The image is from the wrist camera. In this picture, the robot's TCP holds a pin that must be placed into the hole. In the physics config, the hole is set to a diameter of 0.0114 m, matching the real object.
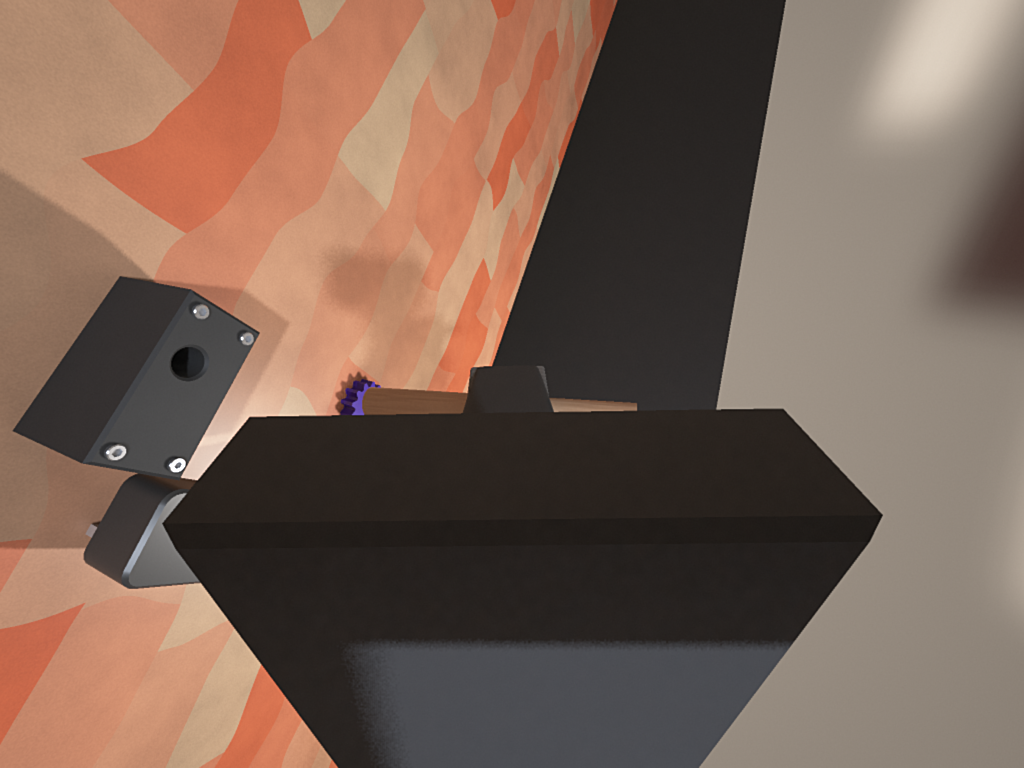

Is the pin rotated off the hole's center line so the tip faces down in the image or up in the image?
Down

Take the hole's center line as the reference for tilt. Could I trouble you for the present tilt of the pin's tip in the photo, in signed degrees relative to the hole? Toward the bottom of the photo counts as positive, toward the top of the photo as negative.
+9°

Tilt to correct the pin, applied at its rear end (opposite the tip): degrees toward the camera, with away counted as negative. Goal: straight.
3°
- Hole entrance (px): [190, 363]
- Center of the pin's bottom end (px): [371, 402]
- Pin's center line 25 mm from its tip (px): [449, 408]
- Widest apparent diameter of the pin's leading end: 31 px
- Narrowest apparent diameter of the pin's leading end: 18 px
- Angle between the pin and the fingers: 75°
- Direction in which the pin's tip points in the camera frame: [-0.96, -0.05, 0.27]
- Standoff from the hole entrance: 78.9 mm
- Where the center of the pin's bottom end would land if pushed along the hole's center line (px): [192, 354]
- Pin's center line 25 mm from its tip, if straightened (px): [445, 422]
